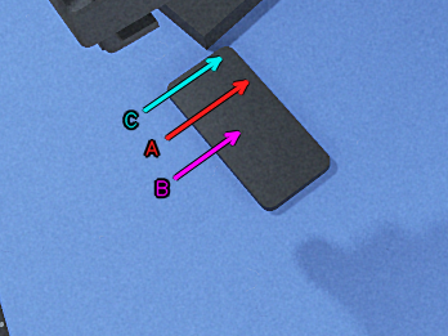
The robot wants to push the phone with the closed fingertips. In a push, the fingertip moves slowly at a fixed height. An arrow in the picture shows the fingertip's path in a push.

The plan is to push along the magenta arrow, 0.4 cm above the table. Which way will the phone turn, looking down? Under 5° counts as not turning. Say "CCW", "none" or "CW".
none
